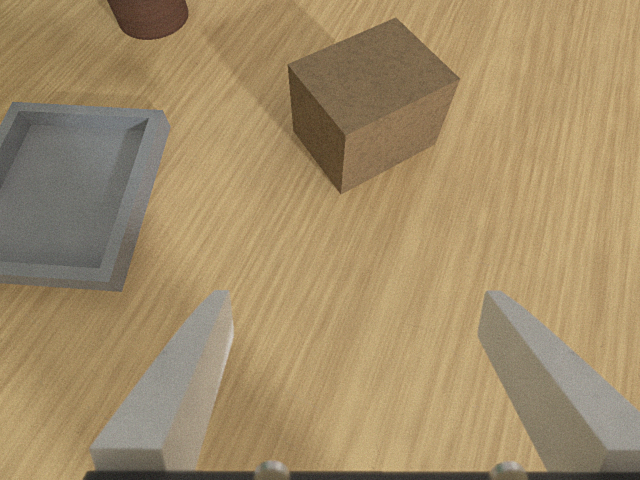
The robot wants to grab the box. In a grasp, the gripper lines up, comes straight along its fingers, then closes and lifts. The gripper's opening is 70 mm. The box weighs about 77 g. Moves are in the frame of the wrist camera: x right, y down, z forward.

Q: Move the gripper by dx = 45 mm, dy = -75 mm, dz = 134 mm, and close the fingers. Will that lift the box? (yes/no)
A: no

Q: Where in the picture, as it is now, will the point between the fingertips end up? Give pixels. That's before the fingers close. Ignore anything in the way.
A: (410, 150)
